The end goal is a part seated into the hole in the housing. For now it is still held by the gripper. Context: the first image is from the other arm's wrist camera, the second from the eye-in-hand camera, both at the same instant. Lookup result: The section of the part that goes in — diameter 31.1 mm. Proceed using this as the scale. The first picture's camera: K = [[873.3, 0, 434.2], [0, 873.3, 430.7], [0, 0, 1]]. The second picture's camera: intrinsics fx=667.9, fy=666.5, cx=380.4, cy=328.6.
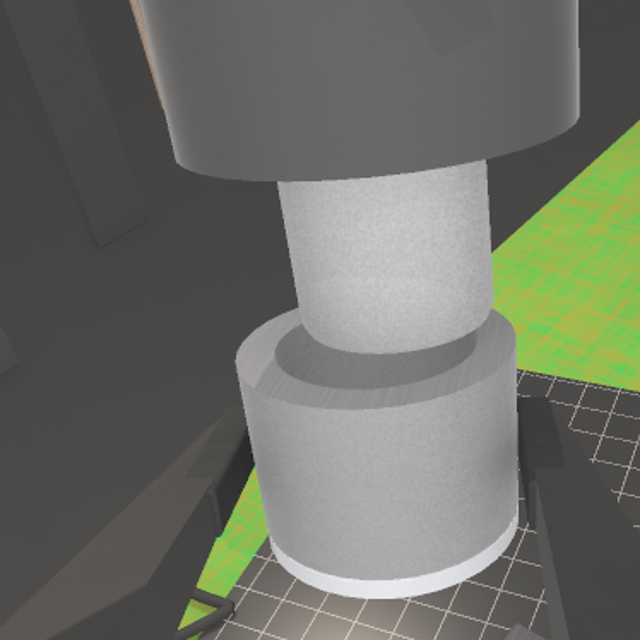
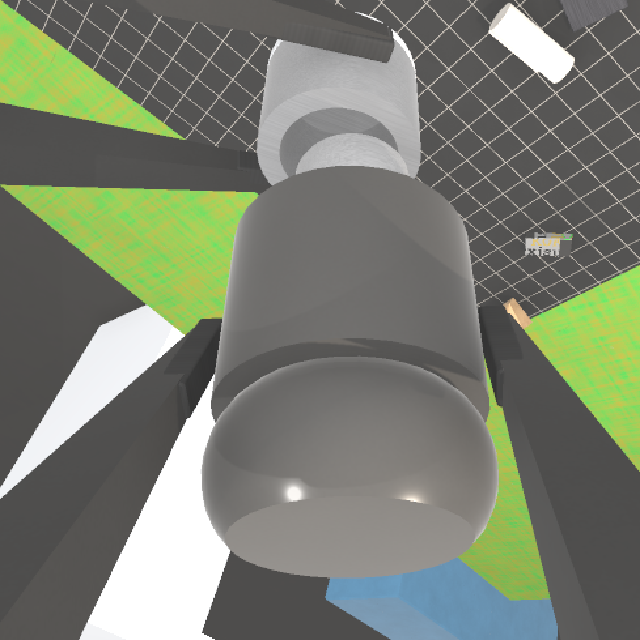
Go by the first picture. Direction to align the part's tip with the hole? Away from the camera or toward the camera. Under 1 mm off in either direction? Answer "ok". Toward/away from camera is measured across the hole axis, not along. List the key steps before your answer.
The first picture: tip at x=398, y=314, hole at x=376, y=342
The second picture: tip at x=352, y=177, hole at x=339, y=157
Let g be the gap along the axis, d the offset away from the first picture's camera, and s the offset to the right in the first picture
s ≈ 4.0 mm
In the first picture it looks 4.1 mm out along the axis: 0.91 g + 0.41 d - 0.01 s = 4.1
In the second picture it looks 3.8 mm across the axis (right is positive): 0.99 d - 0.14 s = 3.8
Solving: g = 2.6 mm, d = 4.4 mm
Final answer: toward
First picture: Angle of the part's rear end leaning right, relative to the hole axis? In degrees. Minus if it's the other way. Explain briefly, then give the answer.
Tip at x=398, y=314
30 mm back along its center line: x=376, y=122
If it were straight, that would be at x=382, y=122
The difference has a component of 5.7 px left
At about 6.9 px/mm, that's 5.7 / 6.9 = 0.8 mm
Its rear end leans asin(0.8 / 30) = 2° that way, so its tip points right
Final answer: -2
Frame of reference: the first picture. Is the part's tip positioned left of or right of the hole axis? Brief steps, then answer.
Tip at x=398, y=314, hole at x=376, y=342
Gap along the axis ≈ 2.5 mm
Pushed straight in, it lands at x=399, y=328
Its miss has a component of 24.6 px right
Scale that way ≈ 6.2 px/mm
Offset = 24.6 / 6.2 = 4.0 mm
Final answer: right
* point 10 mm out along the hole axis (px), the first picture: x=370, y=282
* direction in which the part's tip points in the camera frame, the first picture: [0.09, 0.86, 0.50]
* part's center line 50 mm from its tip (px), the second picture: x=351, y=323
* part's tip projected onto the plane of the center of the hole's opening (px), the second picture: x=352, y=170
